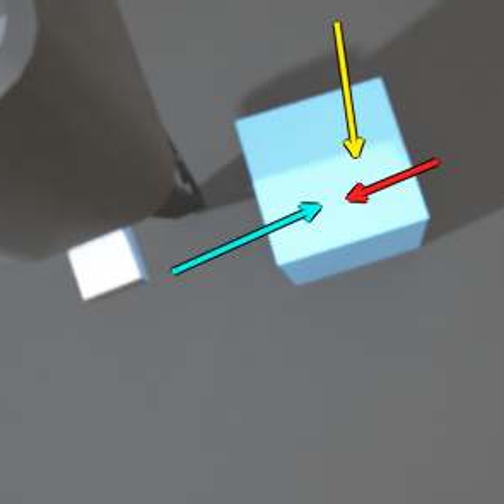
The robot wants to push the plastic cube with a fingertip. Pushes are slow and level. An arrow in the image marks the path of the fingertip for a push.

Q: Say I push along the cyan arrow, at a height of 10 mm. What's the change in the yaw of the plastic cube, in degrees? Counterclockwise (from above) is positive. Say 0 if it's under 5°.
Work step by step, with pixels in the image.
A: The push goes from (173, 271) to (317, 207).
In the image, it goes mostly right.
The center of mass is at (335, 189). Projected to the push's height, it's at (337, 200).
The push's line passes through the center of mass.
Pushing right, through the center of mass, slides it with almost no turn.
Answer: 0
